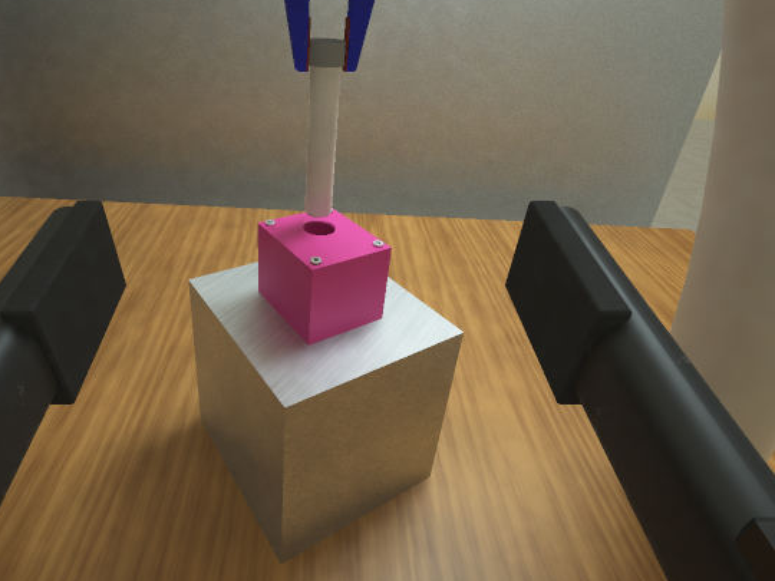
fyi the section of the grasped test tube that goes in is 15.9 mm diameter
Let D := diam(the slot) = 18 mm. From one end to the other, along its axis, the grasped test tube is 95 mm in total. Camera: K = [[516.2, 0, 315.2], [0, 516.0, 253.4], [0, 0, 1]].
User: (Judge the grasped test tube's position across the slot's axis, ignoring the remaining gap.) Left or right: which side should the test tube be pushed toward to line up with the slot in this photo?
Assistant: right

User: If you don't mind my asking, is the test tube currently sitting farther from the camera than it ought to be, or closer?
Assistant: farther
